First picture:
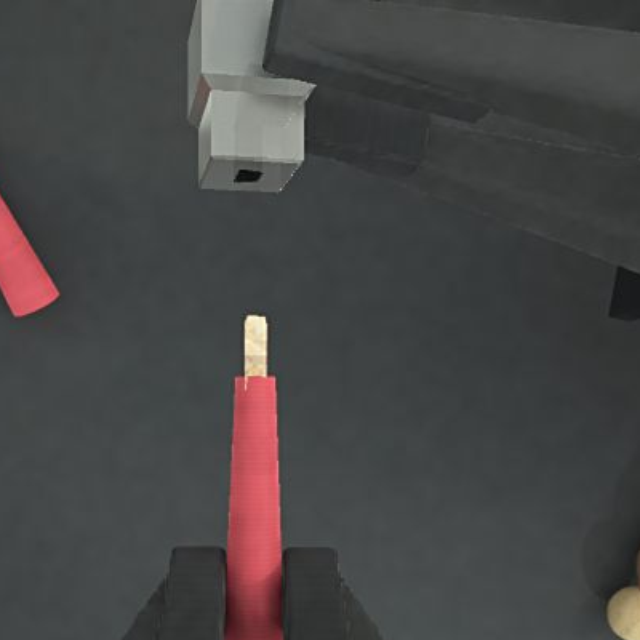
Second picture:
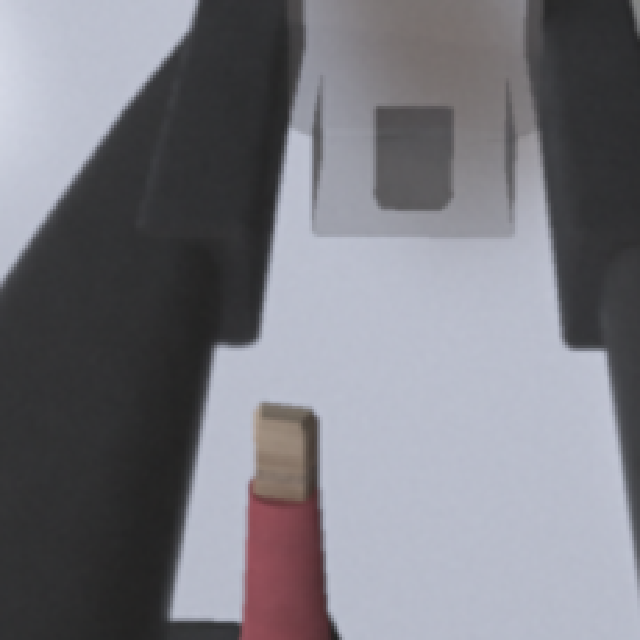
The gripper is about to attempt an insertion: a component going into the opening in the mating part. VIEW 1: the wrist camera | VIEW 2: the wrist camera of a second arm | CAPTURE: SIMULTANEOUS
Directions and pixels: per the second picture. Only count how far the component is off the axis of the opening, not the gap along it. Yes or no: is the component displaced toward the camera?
No

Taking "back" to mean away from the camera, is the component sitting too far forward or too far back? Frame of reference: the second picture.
too far back

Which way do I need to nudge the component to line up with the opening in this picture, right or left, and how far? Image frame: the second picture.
Right, 11.2 mm

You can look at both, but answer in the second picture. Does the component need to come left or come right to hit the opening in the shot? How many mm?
Right, 11.2 mm

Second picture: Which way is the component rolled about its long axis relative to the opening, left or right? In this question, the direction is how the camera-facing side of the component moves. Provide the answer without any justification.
Left
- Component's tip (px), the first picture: (255, 318)
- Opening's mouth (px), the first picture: (248, 176)
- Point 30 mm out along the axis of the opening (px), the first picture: (246, 383)
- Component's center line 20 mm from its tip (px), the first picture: (254, 467)
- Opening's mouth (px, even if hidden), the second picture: (412, 200)
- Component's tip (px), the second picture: (283, 412)
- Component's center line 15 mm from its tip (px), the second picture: (285, 552)
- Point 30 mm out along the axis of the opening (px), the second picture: (408, 497)
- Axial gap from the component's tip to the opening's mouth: 21.7 mm
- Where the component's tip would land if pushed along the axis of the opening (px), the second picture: (280, 194)
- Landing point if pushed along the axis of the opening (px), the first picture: (256, 153)
